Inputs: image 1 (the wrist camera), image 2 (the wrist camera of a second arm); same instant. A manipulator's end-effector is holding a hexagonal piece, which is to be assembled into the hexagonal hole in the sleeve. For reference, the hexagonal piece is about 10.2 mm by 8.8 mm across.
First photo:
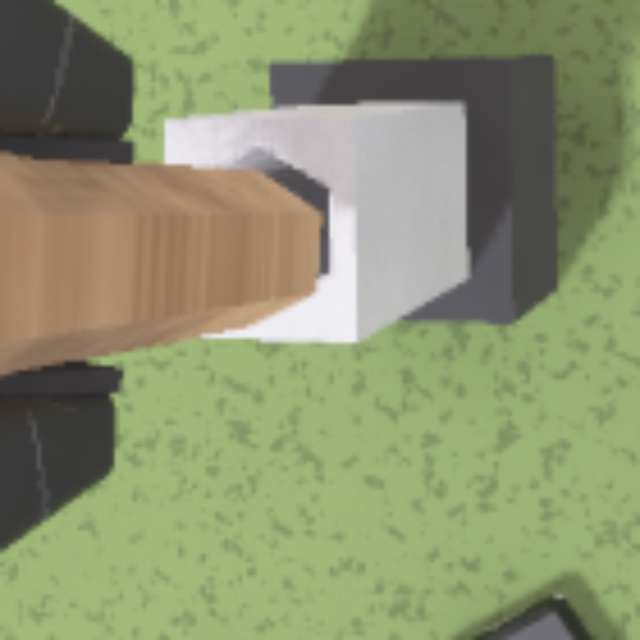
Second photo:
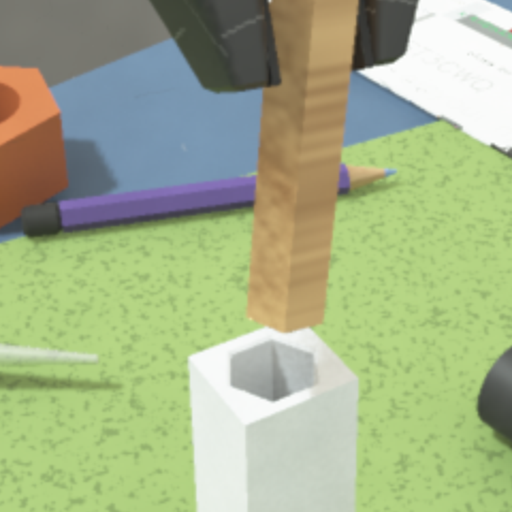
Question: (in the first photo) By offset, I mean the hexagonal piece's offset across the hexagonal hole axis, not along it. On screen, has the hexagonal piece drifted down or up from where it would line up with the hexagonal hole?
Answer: Down

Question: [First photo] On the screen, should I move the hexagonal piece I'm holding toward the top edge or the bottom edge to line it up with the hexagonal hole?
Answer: top

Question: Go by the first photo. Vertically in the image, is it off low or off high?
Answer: Low

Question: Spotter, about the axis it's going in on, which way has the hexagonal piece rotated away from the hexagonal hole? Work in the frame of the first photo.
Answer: Clockwise

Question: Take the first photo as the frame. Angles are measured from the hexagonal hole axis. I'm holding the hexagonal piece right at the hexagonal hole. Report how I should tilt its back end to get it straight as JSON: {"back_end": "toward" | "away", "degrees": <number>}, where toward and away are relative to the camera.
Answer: {"back_end": "away", "degrees": 2.4}

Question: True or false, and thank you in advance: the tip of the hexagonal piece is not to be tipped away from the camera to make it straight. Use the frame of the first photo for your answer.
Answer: True

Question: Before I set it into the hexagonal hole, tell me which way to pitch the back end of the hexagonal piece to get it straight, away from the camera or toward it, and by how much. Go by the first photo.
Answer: Away from the camera by 2.4°

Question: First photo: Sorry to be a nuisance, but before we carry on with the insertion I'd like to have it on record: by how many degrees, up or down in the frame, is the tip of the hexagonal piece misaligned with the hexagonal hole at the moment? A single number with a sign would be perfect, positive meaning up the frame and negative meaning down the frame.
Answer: -4.3°

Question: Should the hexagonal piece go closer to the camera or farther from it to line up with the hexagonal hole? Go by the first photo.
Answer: Farther
